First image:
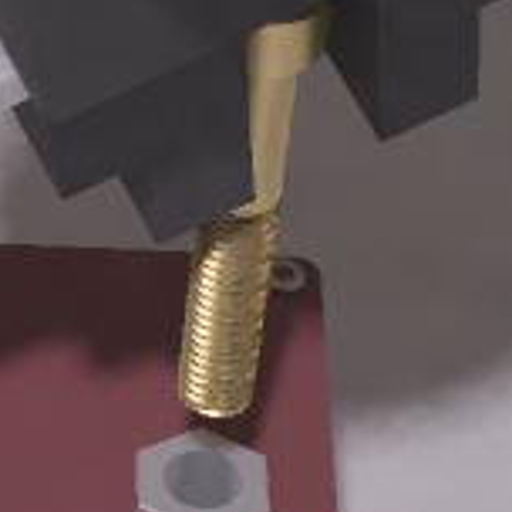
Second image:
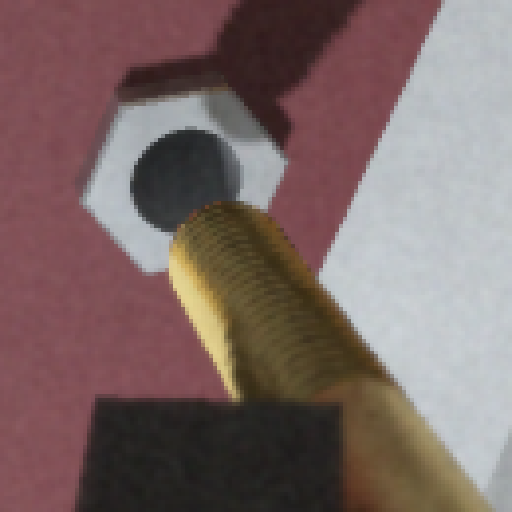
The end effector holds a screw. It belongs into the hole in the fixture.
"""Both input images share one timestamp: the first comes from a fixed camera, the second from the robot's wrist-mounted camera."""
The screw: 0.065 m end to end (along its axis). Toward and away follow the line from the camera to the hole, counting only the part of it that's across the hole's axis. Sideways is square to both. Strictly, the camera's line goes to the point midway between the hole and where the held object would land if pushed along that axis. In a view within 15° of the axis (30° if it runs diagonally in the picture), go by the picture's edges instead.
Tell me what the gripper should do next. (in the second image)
It's lined up and straight, so slide it straight in.
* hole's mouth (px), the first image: (202, 479)
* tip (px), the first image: (214, 392)
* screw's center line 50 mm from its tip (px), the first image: (255, 79)
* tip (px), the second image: (225, 254)
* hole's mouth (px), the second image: (187, 182)
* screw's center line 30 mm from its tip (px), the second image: (335, 427)
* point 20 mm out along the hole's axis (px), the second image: (236, 274)
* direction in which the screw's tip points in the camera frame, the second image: [-0.29, -0.24, 0.93]
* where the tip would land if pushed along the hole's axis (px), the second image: (187, 182)
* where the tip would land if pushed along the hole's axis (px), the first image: (202, 479)
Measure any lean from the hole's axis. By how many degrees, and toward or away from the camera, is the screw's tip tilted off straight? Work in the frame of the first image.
3 degrees, toward the camera.
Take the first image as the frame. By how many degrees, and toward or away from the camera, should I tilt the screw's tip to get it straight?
3 degrees, away from the camera.
